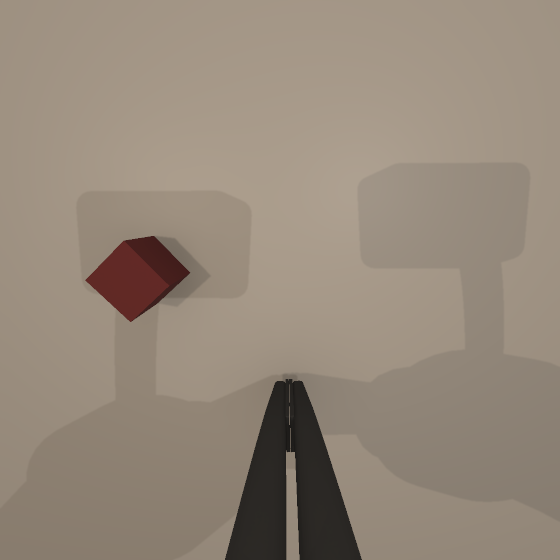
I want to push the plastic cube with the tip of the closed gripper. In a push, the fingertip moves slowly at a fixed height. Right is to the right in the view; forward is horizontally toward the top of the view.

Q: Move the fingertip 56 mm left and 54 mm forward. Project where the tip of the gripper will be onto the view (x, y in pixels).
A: (164, 286)

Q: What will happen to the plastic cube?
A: It slides along with almost no turn.

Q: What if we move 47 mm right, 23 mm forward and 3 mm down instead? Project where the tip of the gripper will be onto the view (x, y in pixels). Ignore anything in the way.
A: (388, 349)
